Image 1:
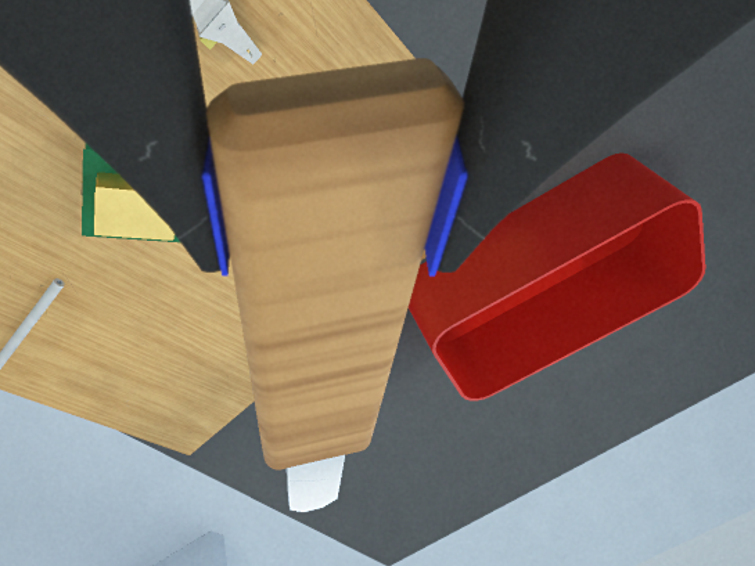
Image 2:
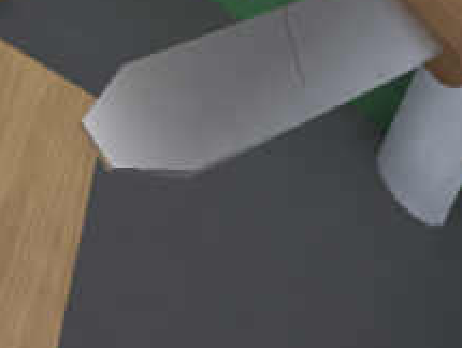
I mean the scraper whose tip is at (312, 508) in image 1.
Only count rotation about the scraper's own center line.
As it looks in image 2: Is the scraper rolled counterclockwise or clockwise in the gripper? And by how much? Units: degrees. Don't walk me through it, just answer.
13 degrees clockwise
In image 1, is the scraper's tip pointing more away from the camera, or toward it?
Away
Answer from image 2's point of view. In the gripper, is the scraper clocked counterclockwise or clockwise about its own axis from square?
Clockwise
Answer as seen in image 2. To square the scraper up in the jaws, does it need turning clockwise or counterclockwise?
Counterclockwise
